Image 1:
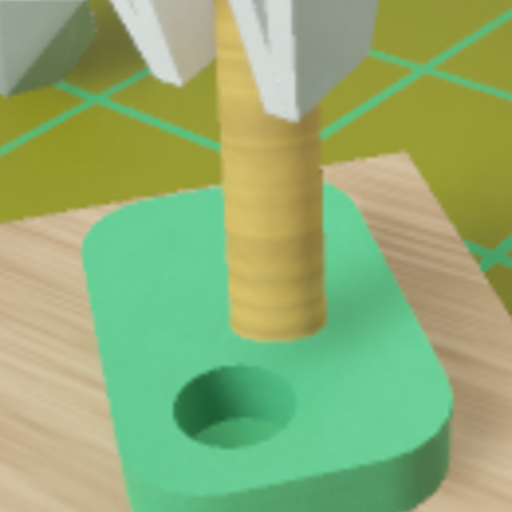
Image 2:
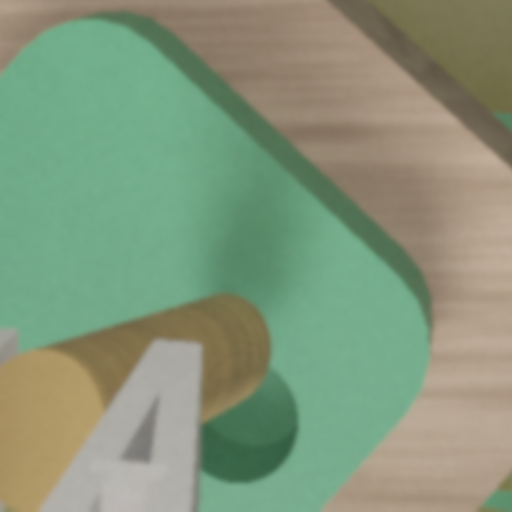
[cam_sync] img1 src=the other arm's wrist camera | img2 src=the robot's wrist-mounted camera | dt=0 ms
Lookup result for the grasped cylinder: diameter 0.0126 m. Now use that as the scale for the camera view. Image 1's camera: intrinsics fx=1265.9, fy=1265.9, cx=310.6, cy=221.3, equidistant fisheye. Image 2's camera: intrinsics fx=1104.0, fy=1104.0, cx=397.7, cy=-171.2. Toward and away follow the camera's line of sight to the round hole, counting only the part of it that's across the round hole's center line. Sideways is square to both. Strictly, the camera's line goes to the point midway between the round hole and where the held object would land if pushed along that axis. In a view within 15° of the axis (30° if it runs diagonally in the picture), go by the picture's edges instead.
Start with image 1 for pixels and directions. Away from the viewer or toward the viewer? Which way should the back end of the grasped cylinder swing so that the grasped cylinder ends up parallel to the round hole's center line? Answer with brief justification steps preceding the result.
Tip at [278, 322]
20 mm back along its center line: [272, 176]
If it were straight, that would be at [268, 194]
The difference has a component of 22.6 px away from the viewer
At about 4.23 px/mm, that's 22.6 / 4.23 = 5.3 mm
Its back end leans asin(5.3 / 20) = 15° that way, so its tip points toward the viewer
=> Toward

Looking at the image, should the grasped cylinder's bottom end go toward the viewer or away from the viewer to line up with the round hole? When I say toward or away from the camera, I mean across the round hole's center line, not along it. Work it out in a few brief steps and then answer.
Image 1: tip at [278, 322], round hole at [234, 405]
Image 2: tip at [223, 347], round hole at [237, 419]
Let g be the gap along the axis, d the offset away from image 1's camera, and s the offset to the right in image 1
s ≈ 6.8 mm
In image 1 it looks 10.2 mm out along the axis: 0.75 g + 0.66 d - 0.02 s = 10.2
In image 2 it looks -5.3 mm across the axis (right is positive): -0.9 d + 0.43 s = -5.3
Solving: g = 5.7 mm, d = 9.1 mm
=> Toward

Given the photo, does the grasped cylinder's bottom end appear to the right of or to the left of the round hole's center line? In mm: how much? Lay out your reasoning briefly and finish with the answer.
Tip at [278, 322], round hole at [234, 405]
Gap along the axis ≈ 5.7 mm
Pushed straight in, it lands at [281, 355]
Its miss has a component of 51.7 px to the right
Scale that way ≈ 7.59 px/mm
Offset = 51.7 / 7.59 = 6.8 mm
=> 6.8 mm right
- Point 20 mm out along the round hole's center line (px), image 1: [220, 280]
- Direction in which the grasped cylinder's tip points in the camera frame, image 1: [0.03, 0.95, 0.31]
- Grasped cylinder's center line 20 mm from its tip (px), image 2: [156, 377]
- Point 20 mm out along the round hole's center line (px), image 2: [196, 506]
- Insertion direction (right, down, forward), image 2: [0.08, 0.05, 1.00]
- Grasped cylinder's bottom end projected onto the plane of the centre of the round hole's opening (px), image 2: [233, 329]
